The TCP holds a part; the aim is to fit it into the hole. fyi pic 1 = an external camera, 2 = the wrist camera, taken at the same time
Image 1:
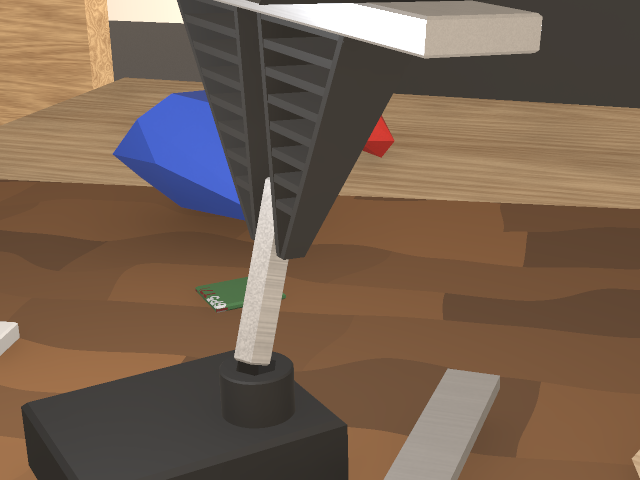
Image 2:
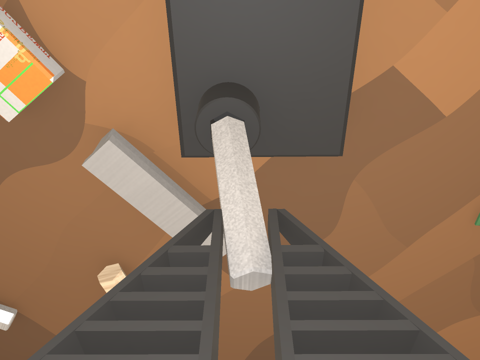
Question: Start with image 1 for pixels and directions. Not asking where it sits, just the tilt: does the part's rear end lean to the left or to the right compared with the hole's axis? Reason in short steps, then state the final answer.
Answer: Tip at (252, 361)
20 mm back along its center line: (268, 266)
If it were straight, that would be at (247, 271)
The difference has a component of 22.0 px to the right
At about 4.92 px/mm, that's 22.0 / 4.92 = 4.5 mm
Its rear end leans asin(4.5 / 20) = 13° that way, so its tip points to the left
Final answer: Right
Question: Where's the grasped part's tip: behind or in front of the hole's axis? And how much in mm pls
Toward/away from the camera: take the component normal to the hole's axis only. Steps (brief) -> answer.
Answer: Image 1: tip at (252, 361), hole at (256, 365)
Image 2: tip at (227, 128), hole at (227, 129)
Let g be the gap along the axis, d the offset away from image 1's camera, and s the offset to the right in image 1
s ≈ -0.8 mm
In image 1 it looks 1.0 mm out along the axis: 0.9 g + 0.44 d = 1.0
In image 2 it looks -0.1 mm across the axis (right is positive): 0.95 d - 0.33 s = -0.1
Solving: g = 1.3 mm, d = -0.4 mm
Final answer: In front, 0.4 mm
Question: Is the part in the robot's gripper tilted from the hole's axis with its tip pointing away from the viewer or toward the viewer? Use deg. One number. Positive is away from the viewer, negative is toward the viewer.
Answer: -15
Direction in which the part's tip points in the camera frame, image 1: [-0.18, 0.98, 0.07]
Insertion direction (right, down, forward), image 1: [0.03, 0.94, 0.34]
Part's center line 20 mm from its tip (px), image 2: (238, 197)
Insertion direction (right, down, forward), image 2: [0.01, -0.54, 0.84]
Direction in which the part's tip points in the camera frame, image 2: [-0.13, -0.76, 0.63]
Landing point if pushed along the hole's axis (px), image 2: (227, 126)
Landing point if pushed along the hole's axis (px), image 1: (252, 366)
